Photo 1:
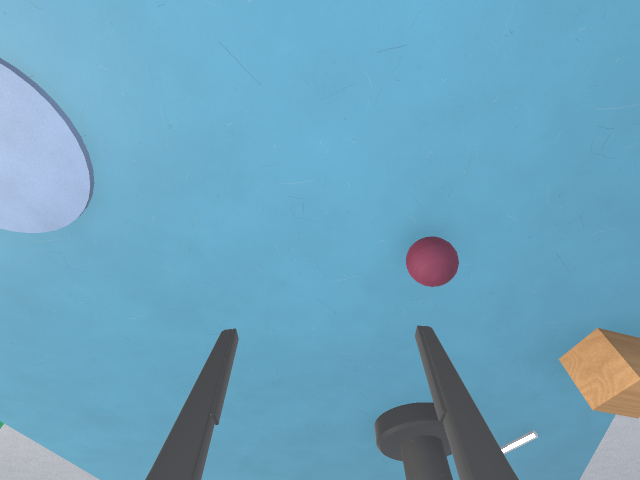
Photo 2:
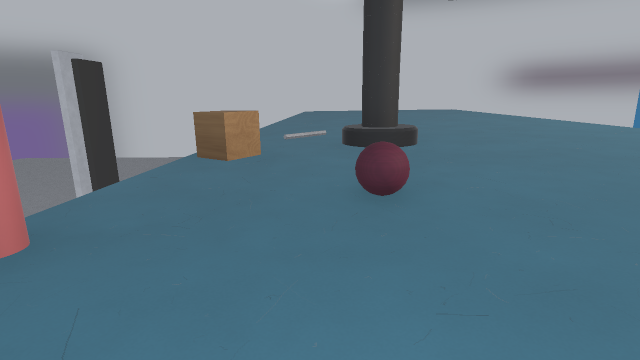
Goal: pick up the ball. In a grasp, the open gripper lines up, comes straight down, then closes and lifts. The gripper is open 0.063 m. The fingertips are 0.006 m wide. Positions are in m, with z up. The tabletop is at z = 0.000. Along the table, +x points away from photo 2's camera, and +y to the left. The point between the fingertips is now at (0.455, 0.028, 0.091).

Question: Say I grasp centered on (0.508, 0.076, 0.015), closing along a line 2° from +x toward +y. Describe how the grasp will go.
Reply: It's held firmly, and lifts cleanly.
